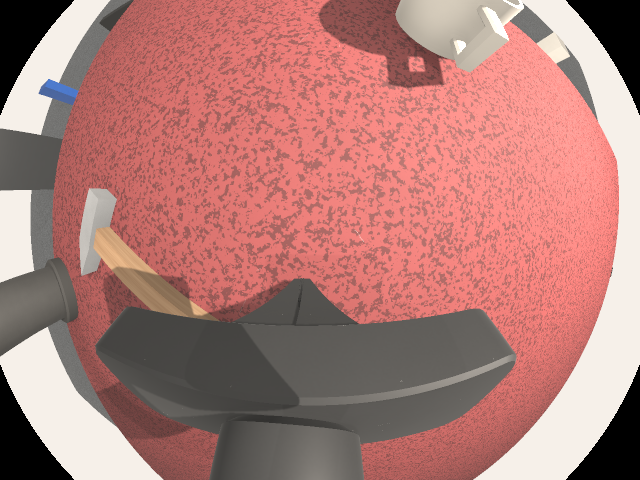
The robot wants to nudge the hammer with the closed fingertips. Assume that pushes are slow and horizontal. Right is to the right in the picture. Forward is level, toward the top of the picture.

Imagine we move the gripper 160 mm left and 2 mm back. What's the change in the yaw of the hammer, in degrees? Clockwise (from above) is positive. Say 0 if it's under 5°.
36

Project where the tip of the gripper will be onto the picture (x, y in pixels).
(117, 272)
